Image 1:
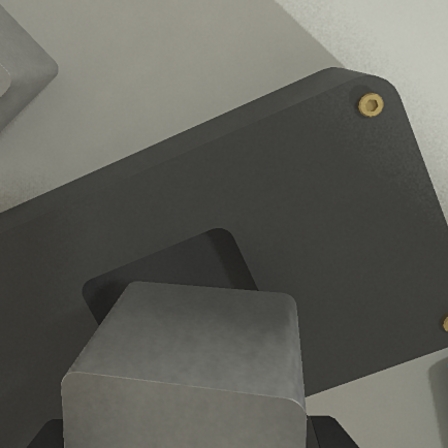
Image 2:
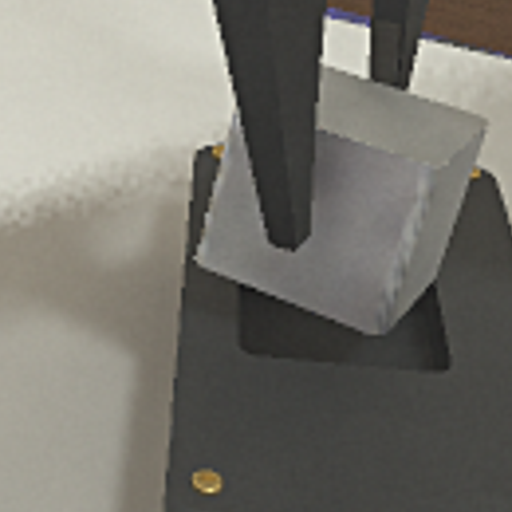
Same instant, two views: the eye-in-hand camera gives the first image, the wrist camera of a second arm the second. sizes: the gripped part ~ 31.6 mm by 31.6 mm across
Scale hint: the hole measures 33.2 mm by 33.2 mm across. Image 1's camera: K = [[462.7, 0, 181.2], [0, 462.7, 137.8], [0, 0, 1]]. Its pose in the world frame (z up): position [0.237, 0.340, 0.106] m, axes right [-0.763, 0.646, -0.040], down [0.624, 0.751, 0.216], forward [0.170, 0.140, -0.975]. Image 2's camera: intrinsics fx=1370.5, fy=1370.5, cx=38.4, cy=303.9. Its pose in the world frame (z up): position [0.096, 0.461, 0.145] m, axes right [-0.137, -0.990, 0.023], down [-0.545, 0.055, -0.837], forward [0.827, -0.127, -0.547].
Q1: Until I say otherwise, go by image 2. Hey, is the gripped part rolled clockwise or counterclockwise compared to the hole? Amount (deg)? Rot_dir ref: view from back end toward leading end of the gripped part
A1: 24° clockwise
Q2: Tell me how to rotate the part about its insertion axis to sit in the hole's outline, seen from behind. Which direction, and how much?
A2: Counterclockwise, 24 degrees
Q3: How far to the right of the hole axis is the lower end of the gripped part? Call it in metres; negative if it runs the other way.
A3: -0.004
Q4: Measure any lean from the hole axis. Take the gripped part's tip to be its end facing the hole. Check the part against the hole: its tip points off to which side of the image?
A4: Left
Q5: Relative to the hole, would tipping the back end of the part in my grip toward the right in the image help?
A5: No
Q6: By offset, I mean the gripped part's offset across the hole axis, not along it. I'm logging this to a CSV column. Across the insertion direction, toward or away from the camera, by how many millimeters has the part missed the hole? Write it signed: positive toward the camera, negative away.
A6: 4
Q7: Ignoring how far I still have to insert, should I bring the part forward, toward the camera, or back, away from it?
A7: I should bring it back.
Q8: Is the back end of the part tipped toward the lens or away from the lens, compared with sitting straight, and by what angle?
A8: Away from the lens, 7°
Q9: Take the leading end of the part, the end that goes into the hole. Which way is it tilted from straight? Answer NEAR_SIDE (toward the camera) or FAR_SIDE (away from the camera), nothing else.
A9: NEAR_SIDE
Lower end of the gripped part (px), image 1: x=208, y=366
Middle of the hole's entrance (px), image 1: x=184, y=323
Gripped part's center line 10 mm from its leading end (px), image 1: x=199, y=403
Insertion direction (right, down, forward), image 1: [0.04, -0.22, 0.98]
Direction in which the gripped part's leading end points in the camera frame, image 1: [0.20, -0.14, 0.97]
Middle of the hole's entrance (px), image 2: x=339, y=306
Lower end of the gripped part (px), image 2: x=318, y=268
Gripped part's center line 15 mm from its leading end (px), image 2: x=344, y=183
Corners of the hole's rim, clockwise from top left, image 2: x=239, y=247, x=431, y=263, x=454, y=374, x=237, y=354
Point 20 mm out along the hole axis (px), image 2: x=357, y=200
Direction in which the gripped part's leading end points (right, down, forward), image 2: [-0.17, 0.87, 0.46]
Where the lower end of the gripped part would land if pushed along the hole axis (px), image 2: x=311, y=313
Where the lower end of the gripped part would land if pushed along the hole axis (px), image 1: x=207, y=337
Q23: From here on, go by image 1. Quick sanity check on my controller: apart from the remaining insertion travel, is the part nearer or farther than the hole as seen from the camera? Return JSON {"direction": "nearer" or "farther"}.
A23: {"direction": "farther"}
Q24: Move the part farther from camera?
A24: No
